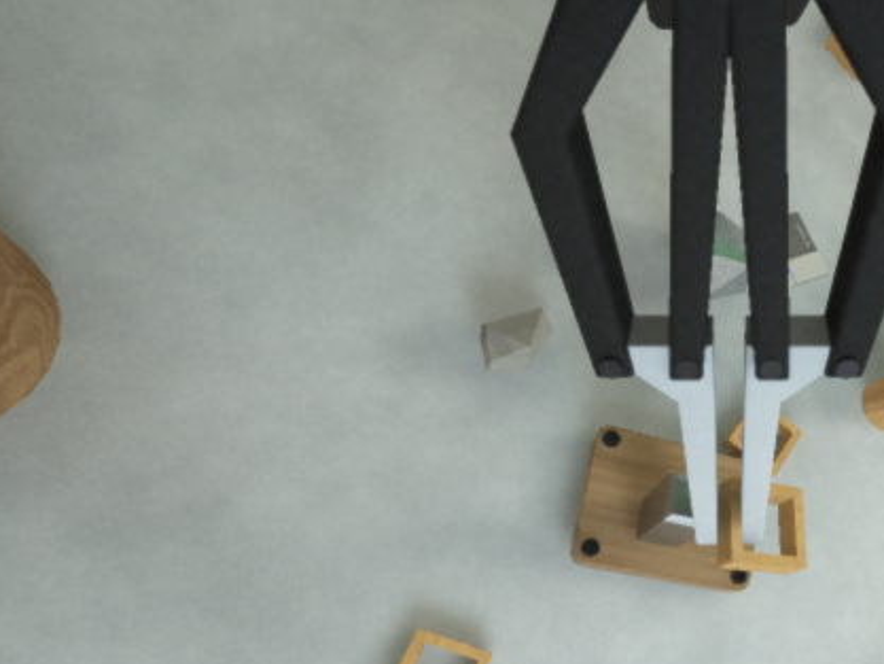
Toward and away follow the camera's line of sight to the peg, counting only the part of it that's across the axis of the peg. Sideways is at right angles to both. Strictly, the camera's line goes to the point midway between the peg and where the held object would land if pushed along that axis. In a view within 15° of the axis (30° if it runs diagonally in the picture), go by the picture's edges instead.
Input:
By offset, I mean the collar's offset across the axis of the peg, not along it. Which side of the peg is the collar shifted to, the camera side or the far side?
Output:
The far side, 7.6 mm.

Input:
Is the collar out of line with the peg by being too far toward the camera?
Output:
No

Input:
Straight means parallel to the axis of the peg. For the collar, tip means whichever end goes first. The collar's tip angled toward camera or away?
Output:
toward

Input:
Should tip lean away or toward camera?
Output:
away

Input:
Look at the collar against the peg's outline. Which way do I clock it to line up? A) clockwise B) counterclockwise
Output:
A

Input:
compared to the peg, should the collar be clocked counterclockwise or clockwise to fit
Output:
clockwise

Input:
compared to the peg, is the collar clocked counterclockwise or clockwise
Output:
counterclockwise

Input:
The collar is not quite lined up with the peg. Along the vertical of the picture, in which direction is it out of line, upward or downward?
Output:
Downward

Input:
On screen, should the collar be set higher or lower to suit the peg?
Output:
higher
